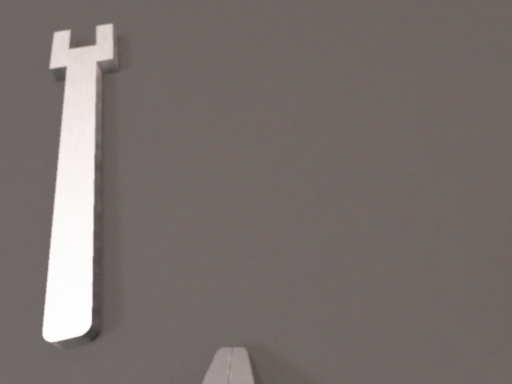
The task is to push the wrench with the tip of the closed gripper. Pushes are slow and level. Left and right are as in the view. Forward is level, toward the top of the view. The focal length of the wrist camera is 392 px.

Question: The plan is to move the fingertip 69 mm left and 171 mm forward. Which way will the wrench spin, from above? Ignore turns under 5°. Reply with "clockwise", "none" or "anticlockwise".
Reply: none

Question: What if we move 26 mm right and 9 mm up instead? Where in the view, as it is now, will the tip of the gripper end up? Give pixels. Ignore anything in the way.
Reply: (329, 343)
